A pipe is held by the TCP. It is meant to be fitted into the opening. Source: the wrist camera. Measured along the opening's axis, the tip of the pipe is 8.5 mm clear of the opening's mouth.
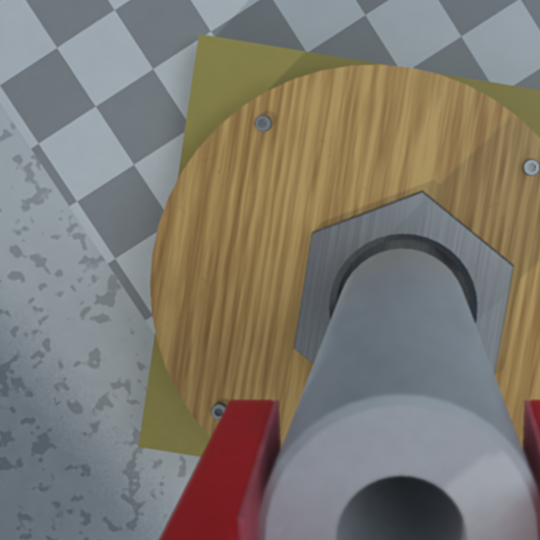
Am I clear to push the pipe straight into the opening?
Yes. It's lined up and straight, so push it straight in.

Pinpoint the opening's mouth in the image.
[403, 307]

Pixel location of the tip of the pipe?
[402, 312]

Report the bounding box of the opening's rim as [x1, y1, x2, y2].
[335, 240, 470, 373]

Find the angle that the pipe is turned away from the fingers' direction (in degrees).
9.6 degrees

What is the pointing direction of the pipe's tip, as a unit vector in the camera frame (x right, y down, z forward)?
[0.00, -0.06, 1.00]

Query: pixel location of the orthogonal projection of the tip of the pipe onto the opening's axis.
[403, 313]

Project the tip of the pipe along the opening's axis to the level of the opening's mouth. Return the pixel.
[402, 306]
